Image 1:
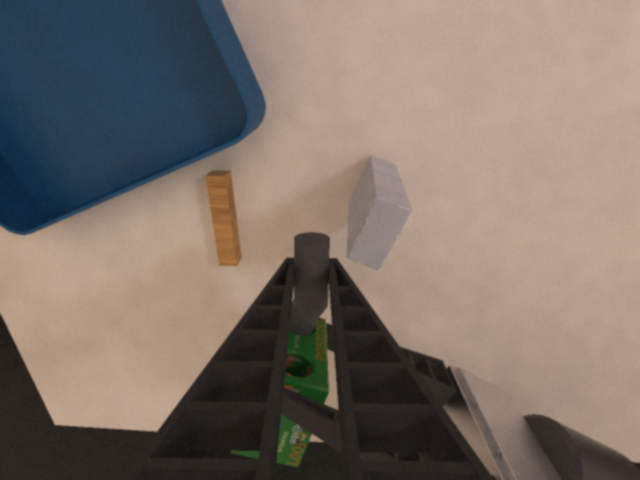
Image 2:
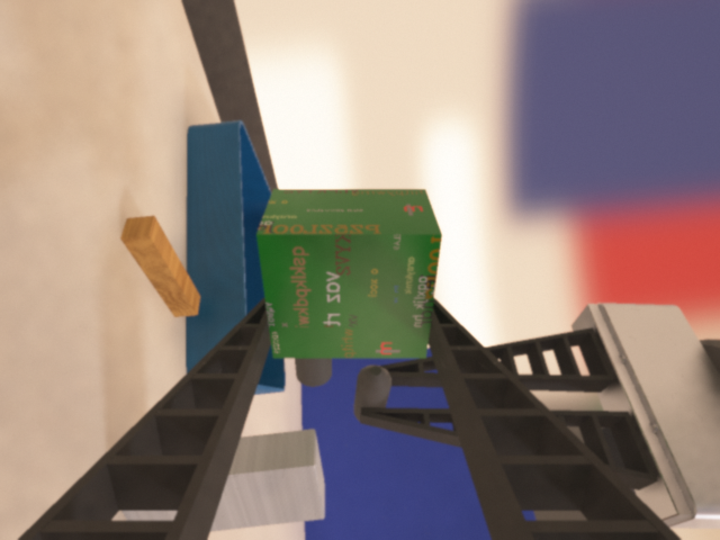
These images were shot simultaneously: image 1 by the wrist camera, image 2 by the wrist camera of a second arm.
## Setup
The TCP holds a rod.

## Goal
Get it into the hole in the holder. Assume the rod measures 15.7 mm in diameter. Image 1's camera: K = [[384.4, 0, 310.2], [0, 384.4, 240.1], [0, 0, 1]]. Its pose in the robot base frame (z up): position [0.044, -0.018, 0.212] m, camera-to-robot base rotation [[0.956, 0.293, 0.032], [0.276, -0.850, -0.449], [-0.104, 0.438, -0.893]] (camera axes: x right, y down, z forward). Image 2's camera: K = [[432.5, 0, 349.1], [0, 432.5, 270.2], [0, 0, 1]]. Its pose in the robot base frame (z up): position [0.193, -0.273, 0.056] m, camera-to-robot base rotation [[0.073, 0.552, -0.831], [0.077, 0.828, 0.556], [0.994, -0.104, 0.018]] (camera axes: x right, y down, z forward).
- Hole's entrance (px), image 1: (297, 363)
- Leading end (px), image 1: (311, 321)
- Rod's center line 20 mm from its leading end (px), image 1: (311, 283)
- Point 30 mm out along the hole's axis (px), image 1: (314, 312)
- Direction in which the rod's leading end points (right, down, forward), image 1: [-0.01, 0.94, 0.35]
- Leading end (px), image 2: (376, 370)
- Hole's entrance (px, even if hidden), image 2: (388, 331)
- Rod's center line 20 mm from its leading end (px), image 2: (372, 390)
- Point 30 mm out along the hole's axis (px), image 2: (384, 382)
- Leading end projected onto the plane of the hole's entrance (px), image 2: (378, 332)
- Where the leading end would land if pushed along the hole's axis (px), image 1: (298, 357)

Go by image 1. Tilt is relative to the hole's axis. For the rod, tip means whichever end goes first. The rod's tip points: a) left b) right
b

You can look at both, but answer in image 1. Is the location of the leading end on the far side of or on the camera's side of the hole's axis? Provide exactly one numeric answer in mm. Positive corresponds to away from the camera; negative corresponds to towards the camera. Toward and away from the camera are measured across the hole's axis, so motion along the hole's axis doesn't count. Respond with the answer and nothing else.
+4.2

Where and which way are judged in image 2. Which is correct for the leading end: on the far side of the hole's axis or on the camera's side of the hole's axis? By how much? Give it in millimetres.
0.8 mm to the camera's side

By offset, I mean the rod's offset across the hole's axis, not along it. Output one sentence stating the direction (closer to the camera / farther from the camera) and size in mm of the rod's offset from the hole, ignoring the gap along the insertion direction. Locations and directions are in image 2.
The rod is 0.8 mm closer to the camera.

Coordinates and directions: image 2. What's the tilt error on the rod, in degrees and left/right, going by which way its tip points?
3.9° right
